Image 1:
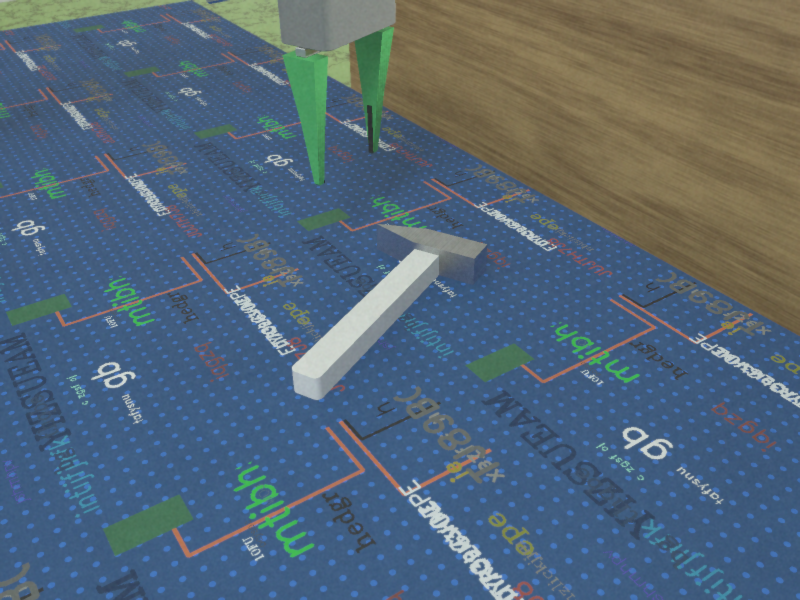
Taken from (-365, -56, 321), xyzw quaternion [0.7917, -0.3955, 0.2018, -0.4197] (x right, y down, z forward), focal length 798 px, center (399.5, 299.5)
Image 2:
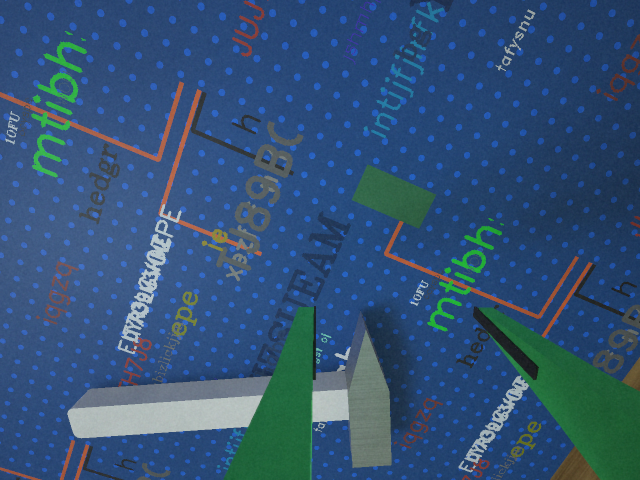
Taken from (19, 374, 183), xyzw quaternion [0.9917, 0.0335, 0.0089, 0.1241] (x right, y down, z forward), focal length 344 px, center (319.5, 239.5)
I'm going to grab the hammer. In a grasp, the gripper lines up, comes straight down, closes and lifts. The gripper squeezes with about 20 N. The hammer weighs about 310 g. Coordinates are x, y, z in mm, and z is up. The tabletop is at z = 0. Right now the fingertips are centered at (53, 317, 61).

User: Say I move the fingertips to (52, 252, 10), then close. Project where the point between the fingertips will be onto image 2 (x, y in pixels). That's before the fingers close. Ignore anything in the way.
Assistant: (360, 374)

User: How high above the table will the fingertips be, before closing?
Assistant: 10 mm

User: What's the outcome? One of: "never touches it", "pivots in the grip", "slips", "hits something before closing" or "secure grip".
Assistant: secure grip
